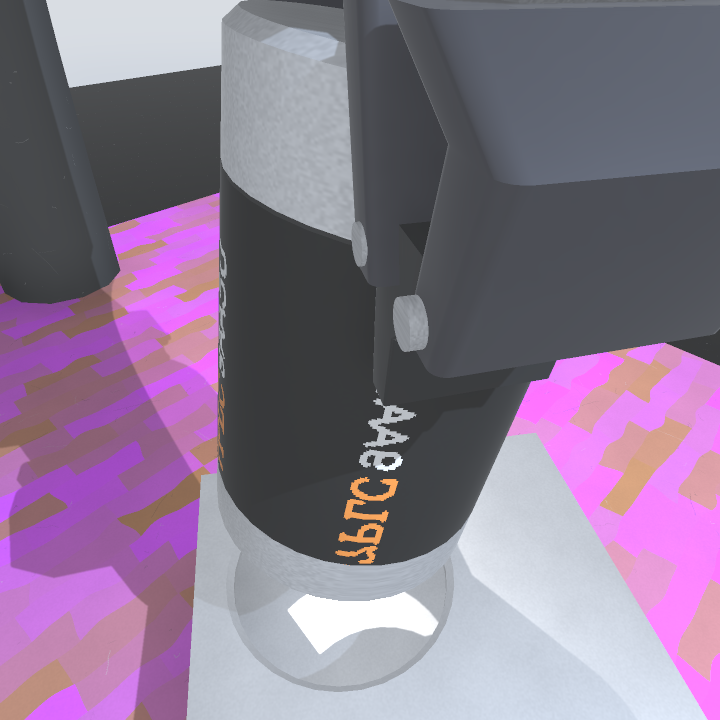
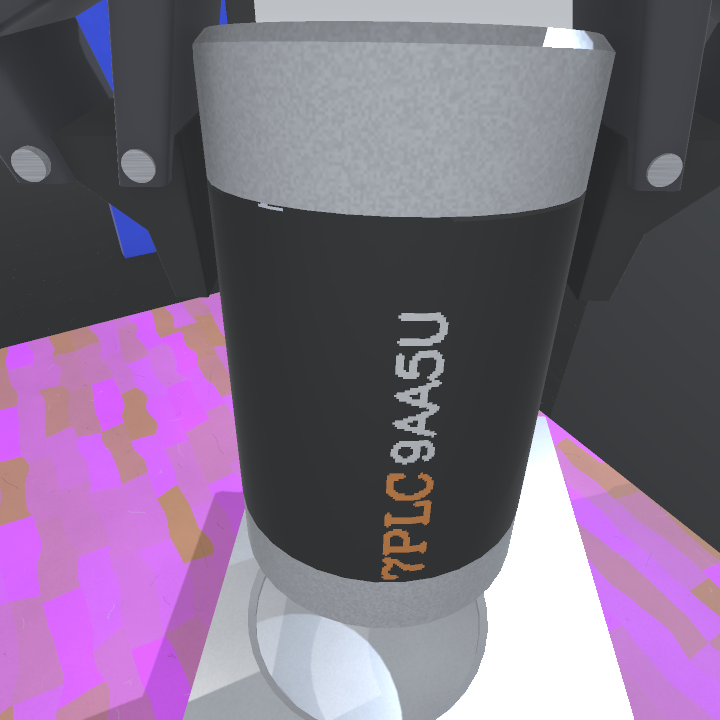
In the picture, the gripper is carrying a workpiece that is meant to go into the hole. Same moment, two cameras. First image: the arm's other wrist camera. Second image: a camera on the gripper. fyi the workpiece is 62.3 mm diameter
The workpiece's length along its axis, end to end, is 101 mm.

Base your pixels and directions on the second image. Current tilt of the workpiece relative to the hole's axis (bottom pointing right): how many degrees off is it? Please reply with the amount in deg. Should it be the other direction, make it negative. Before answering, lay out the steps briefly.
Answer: Bottom at (377, 516)
50 mm back along its center line: (386, 332)
If it were straight, that would be at (389, 352)
The difference has a component of 3.8 px left
At about 5.17 px/mm, that's 3.8 / 5.17 = 0.7 mm
Its top leans asin(0.7 / 50) = 1° that way, so its bottom points right
=> 1

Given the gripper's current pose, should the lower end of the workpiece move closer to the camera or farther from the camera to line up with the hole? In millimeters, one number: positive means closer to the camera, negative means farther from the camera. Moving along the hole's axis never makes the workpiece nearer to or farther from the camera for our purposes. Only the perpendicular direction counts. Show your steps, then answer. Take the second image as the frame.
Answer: The second image: bottom at (377, 516), hole at (368, 600)
The first image: bottom at (342, 489), hole at (340, 567)
Let g be the gap along the axis, d the offset away from the second image's camera, and s the offset to the right in the second image
s ≈ 1.2 mm
In the second image it looks 18.9 mm out along the axis: 0.48 g + 0.88 d - 0.01 s = 18.9
In the first image it looks 0.5 mm across the axis (right is positive): 0.99 d + 0.15 s = 0.5
Solving: g = 38.8 mm, d = 0.3 mm
=> 0.3

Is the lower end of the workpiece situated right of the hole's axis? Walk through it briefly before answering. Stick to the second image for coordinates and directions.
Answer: Bottom at (377, 516), hole at (368, 600)
Gap along the axis ≈ 39.1 mm
Pushed straight in, it lands at (372, 599)
Its miss has a component of 4.2 px right
Scale that way ≈ 3.47 px/mm
Offset = 4.2 / 3.47 = 1.2 mm
=> Yes

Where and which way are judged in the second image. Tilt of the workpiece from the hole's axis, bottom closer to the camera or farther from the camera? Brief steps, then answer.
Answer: If it were straight, the workpiece would be seen about 36° from end-on
It's seen about 45° from end-on
Its top leans 45 - 36 = 9° farther from the camera, so its bottom points closer to the camera
=> Closer
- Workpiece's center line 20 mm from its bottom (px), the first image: (354, 433)
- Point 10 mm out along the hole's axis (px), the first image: (340, 548)
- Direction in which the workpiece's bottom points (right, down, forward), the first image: [-0.16, 0.79, 0.58]
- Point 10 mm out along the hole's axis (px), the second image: (369, 581)
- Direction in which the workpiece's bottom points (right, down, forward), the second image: [-0.02, 0.88, 0.48]
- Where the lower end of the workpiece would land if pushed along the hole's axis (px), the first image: (342, 570)

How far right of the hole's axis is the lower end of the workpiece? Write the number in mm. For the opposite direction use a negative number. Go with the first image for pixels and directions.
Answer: 0.5

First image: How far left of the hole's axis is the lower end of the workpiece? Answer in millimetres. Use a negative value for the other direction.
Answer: -0.5
